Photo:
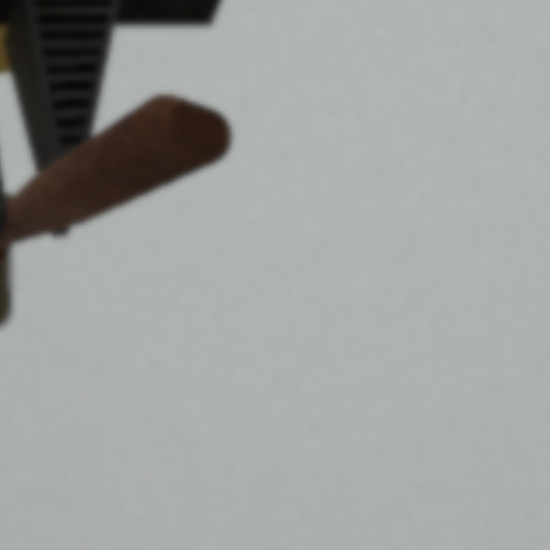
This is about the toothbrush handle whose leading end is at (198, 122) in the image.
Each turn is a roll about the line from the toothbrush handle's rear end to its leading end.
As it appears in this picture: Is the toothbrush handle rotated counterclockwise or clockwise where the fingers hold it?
clockwise
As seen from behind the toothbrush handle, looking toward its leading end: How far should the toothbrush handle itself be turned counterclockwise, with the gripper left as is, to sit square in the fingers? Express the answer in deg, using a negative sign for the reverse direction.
-21
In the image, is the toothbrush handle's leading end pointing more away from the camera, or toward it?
toward
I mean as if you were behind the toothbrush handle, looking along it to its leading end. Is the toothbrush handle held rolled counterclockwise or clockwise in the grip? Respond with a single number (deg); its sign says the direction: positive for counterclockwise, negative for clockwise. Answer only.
21
